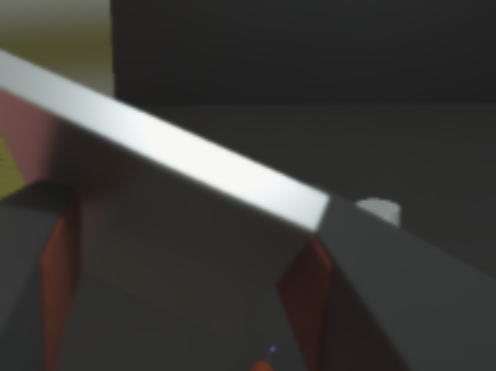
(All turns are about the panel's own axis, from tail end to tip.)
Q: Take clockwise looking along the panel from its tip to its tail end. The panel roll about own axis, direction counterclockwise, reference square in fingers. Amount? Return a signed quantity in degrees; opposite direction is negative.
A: 25
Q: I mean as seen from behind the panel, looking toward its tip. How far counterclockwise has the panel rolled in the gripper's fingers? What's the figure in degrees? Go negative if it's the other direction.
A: -25
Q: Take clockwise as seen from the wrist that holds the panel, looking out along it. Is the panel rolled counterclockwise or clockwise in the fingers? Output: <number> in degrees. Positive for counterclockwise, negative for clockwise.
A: -25
